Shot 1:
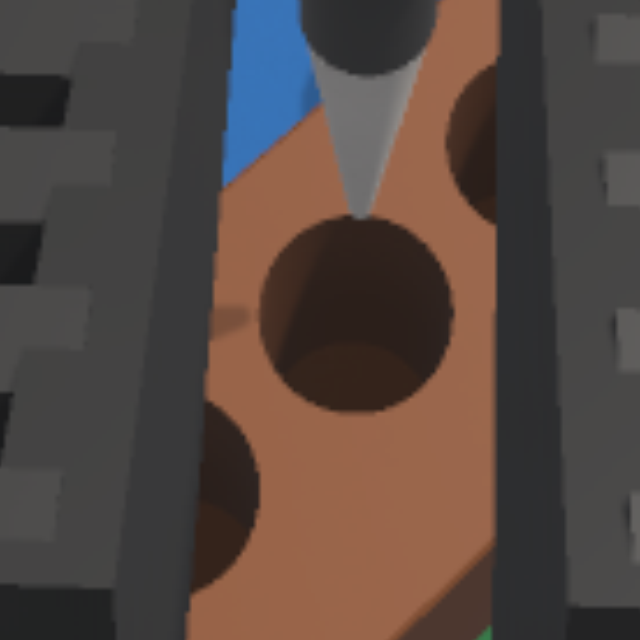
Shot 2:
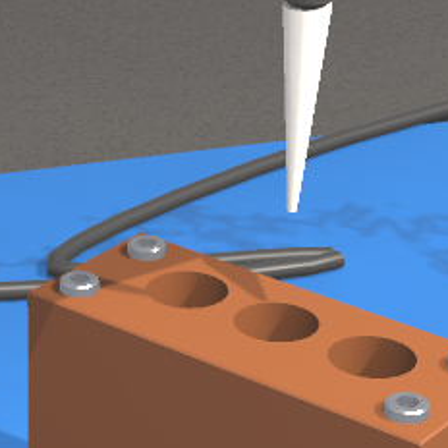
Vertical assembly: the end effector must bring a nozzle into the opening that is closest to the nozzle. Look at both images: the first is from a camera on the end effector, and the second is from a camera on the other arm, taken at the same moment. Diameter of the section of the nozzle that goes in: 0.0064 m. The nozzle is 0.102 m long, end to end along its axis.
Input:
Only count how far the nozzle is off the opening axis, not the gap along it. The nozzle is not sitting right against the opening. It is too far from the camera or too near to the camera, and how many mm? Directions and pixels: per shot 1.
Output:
Too far from the camera, by 1.1 mm.
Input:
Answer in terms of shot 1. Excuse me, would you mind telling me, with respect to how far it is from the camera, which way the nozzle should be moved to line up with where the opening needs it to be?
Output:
Nearer the camera
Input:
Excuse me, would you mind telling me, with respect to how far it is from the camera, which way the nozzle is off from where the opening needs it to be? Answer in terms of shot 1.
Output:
Too far from the camera
